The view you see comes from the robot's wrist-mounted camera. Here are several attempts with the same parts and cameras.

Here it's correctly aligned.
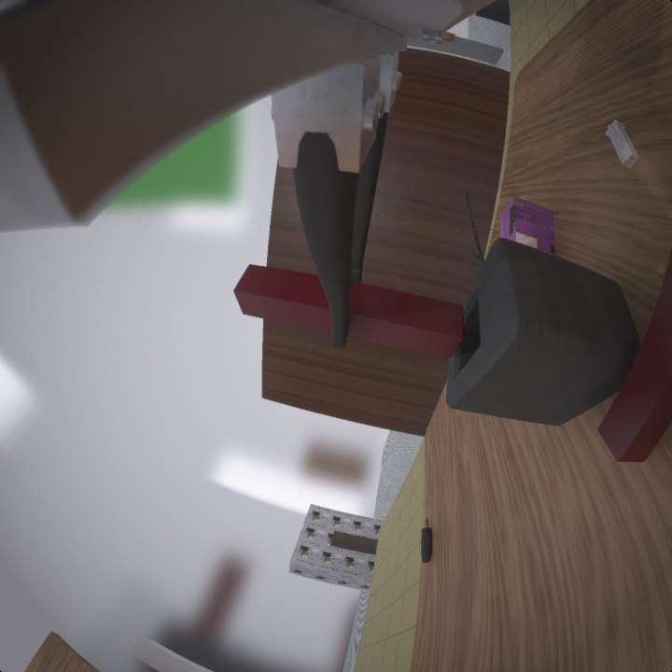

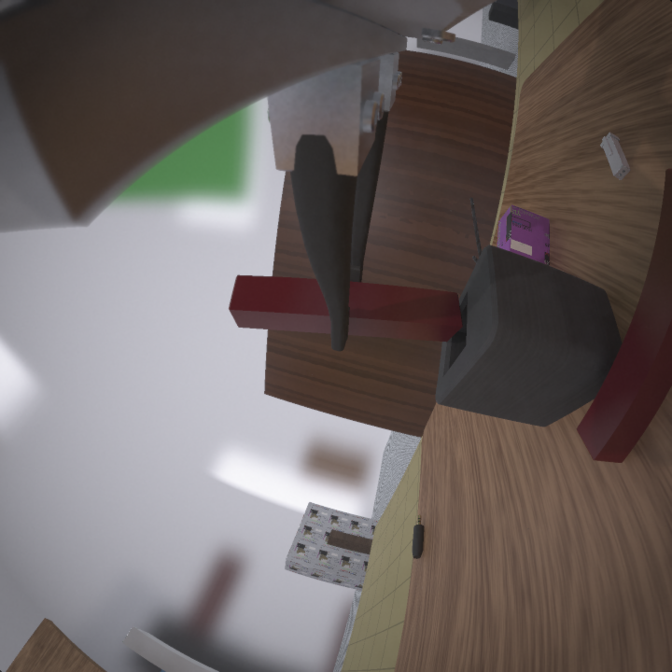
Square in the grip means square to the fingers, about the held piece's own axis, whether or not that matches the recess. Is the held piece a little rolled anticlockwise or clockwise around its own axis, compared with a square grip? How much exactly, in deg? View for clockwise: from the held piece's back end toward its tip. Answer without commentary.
Clockwise, 8.1 deg

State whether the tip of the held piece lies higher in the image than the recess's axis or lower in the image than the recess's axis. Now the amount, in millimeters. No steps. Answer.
Higher, 6.8 mm

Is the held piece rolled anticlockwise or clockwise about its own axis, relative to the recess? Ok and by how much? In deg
Clockwise, 8.5 deg

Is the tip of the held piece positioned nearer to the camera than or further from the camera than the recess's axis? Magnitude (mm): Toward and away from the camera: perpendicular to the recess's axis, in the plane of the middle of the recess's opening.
Further, 0.9 mm

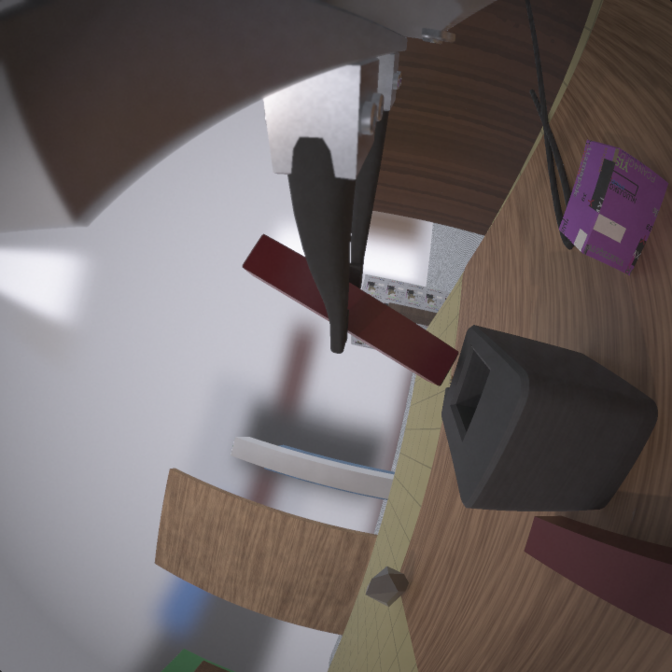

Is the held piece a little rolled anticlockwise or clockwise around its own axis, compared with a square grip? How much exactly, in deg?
Clockwise, 31.1 deg

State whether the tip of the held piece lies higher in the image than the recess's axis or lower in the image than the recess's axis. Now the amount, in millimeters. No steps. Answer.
Higher, 6.2 mm

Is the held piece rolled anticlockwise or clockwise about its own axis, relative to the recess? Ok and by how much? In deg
Anticlockwise, 19.1 deg

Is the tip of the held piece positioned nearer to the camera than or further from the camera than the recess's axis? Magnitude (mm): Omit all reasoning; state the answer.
Further, 17.4 mm

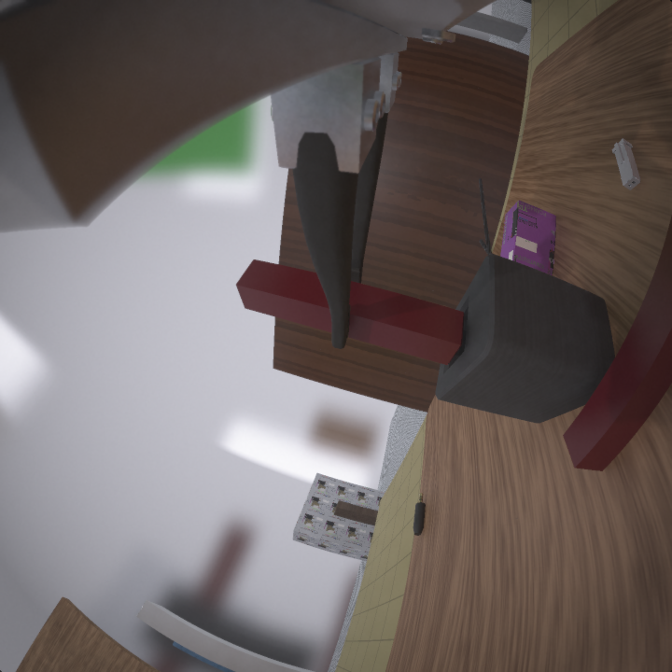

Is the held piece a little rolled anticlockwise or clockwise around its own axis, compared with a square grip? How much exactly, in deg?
0.0 deg

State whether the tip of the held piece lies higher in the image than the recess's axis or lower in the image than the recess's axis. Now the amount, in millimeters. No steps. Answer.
Lower, 1.1 mm

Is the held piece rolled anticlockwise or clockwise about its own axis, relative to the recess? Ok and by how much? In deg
Anticlockwise, 6.0 deg

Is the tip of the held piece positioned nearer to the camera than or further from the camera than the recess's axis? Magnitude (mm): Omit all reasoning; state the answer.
Nearer, 15.1 mm

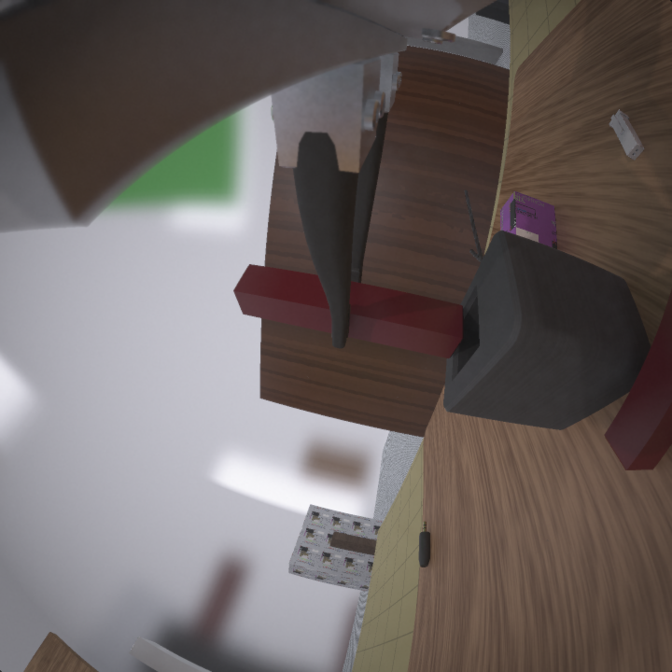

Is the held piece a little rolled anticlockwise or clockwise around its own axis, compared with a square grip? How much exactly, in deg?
0.0 deg

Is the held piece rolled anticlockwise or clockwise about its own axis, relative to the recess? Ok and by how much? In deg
0.0 deg

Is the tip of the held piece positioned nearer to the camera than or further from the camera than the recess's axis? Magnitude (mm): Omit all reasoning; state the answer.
Further, 6.4 mm

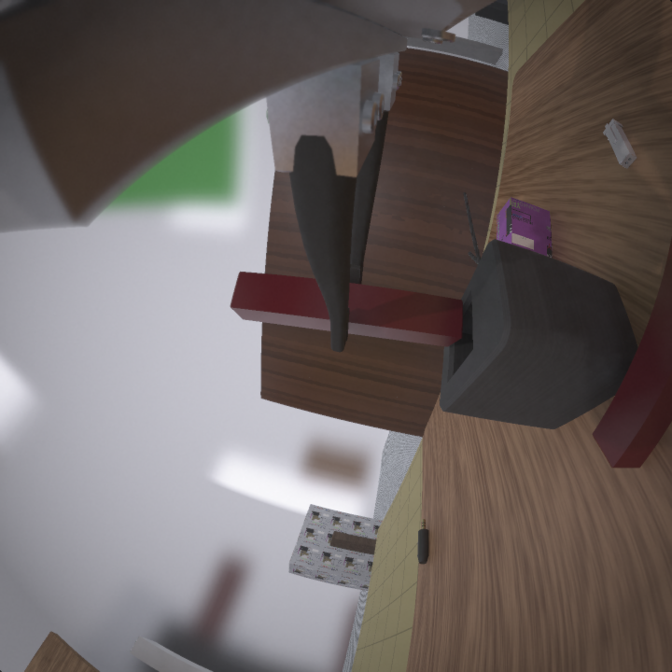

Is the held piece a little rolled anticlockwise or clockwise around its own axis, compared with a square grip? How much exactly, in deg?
Clockwise, 17.9 deg

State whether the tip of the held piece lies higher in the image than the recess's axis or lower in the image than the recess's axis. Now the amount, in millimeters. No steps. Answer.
Higher, 4.7 mm

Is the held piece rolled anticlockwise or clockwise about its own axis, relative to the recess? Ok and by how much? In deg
Clockwise, 18.0 deg

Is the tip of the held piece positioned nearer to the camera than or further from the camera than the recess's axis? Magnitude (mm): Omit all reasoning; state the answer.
Further, 5.0 mm

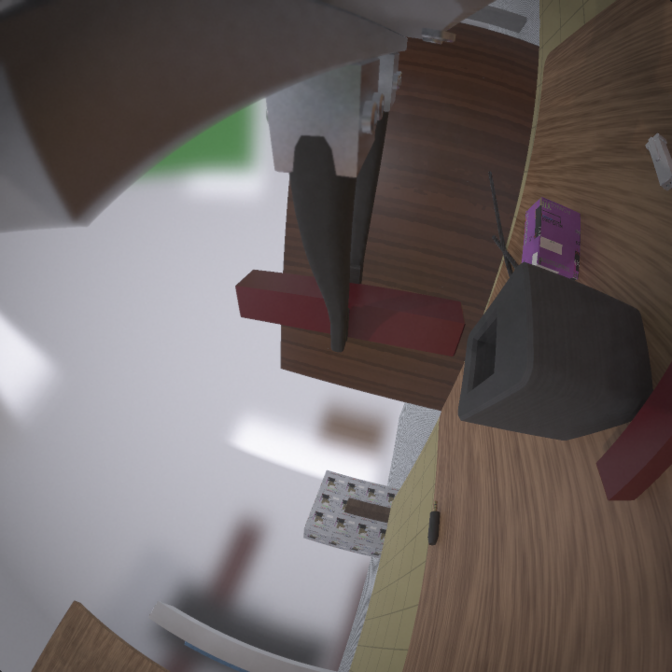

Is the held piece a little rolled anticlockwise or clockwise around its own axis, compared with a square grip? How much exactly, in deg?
Anticlockwise, 19.2 deg

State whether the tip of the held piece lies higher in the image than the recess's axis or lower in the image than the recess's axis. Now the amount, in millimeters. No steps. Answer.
Higher, 6.6 mm

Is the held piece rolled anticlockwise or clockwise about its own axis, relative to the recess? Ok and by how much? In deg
Anticlockwise, 26.5 deg

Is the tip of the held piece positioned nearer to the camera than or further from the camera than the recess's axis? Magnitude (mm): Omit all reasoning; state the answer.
Nearer, 0.9 mm
